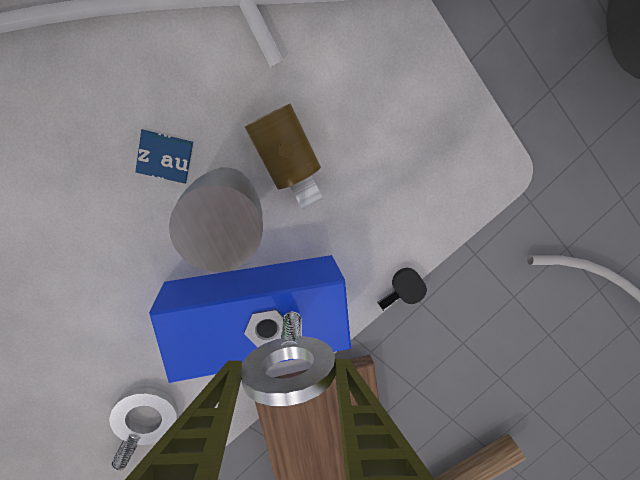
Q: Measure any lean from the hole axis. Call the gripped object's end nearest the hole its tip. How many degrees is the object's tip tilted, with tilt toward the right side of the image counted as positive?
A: 7°
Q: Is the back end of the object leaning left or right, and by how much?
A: Left, 7°
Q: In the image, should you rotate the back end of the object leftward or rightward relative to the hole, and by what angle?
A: Rightward, 7°
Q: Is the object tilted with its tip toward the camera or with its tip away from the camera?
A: It's tilted 2° with its tip away from the camera.
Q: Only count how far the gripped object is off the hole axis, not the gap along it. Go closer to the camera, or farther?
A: Farther.
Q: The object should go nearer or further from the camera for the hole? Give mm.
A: Further, 3.6 mm.
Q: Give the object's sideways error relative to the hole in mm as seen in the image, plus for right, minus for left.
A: +11.0 mm
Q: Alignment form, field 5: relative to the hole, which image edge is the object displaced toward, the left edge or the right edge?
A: Right edge
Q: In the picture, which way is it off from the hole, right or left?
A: right
